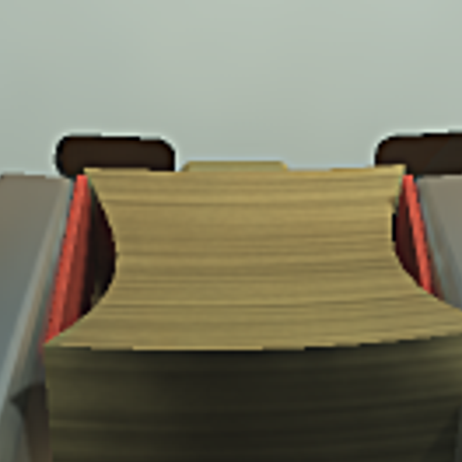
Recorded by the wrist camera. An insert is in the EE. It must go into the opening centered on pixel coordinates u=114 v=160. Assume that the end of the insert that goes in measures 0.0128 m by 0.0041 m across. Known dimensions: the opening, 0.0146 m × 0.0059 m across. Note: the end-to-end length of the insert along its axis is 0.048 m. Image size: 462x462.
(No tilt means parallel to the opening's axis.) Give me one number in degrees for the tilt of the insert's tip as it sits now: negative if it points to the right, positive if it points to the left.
+3°
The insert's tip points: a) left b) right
a
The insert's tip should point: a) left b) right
b
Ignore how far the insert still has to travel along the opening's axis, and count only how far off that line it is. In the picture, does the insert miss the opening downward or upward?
It misses downward in the picture.
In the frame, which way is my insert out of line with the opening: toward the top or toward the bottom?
bottom
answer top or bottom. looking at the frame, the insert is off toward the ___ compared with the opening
bottom
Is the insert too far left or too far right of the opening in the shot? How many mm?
Right, 15 mm
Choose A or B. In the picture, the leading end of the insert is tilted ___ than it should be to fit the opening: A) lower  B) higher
B
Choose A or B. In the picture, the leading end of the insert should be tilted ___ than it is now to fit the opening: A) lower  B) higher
A
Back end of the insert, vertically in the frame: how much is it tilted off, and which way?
20°, down
